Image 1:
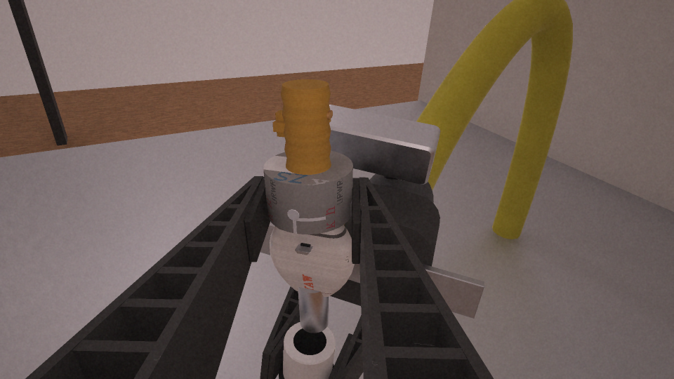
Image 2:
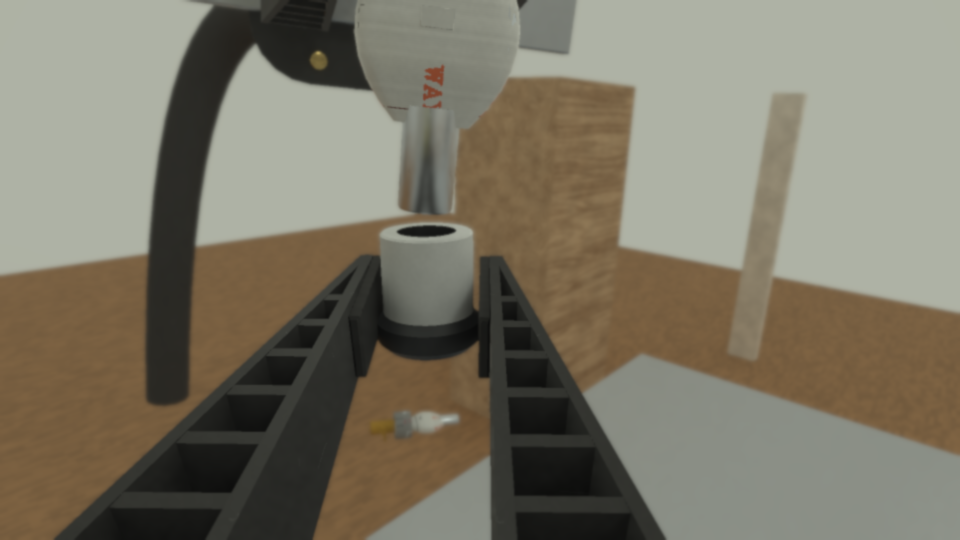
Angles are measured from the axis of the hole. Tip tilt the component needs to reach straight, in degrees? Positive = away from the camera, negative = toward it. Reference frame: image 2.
-2°
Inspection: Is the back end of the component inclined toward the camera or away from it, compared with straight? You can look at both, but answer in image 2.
The back end is inclined 2° toward the camera.
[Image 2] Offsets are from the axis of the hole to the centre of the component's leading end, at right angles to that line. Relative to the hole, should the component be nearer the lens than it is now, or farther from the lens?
Farther
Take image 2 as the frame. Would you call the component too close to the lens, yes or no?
Yes
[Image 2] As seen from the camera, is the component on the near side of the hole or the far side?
near
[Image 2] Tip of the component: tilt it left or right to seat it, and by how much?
Right by 6°
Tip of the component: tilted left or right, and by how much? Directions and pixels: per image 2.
Left by 6°
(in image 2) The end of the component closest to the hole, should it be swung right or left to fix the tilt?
It should be swung right.
